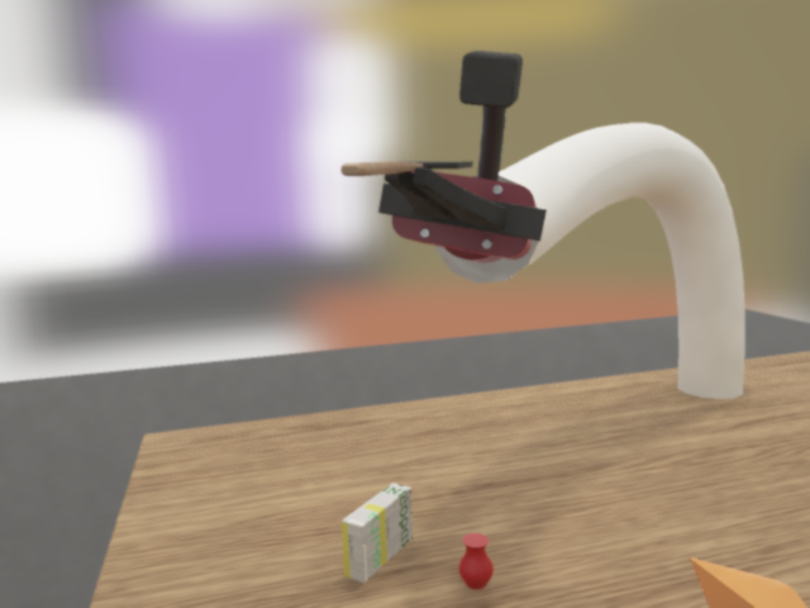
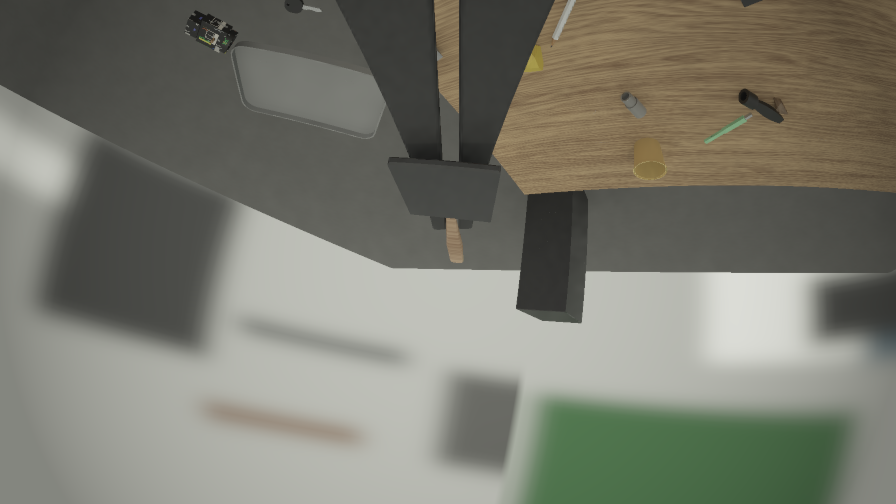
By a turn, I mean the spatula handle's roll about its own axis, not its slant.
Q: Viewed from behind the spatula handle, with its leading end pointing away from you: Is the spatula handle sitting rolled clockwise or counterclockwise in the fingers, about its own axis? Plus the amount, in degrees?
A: Clockwise, 8.4 degrees
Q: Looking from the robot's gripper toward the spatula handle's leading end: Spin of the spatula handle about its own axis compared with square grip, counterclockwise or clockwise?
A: Clockwise
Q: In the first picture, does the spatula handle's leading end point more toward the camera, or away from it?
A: Toward
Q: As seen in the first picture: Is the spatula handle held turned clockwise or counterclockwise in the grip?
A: Counterclockwise
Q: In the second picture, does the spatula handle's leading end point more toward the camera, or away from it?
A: Away
